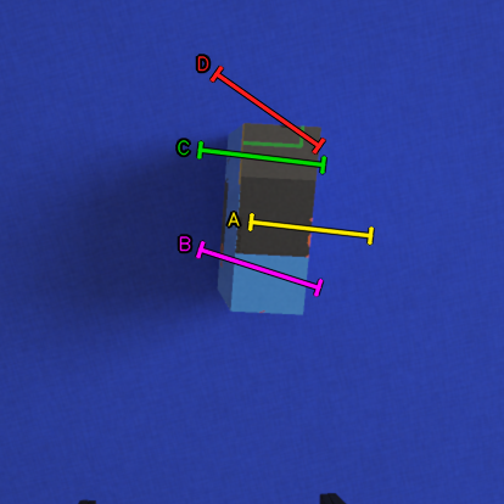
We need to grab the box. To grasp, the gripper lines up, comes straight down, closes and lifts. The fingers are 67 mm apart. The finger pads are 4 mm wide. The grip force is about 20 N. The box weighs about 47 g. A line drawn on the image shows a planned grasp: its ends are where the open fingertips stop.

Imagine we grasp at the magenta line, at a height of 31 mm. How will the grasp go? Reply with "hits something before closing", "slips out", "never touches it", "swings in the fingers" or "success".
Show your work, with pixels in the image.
Open fingertips: [200, 249] and [318, 287]
Way in: clear.
The fingers overlap it by 29 mm from their tips.
Width at the pads: 37 mm
Once gripped, the pads press on it about 15° from head-on.
Weight: about 47 g
Center of mass: [262, 218], 26 mm horizontally from the middle of where it's gripped
The pads can hold that.
Answer: success
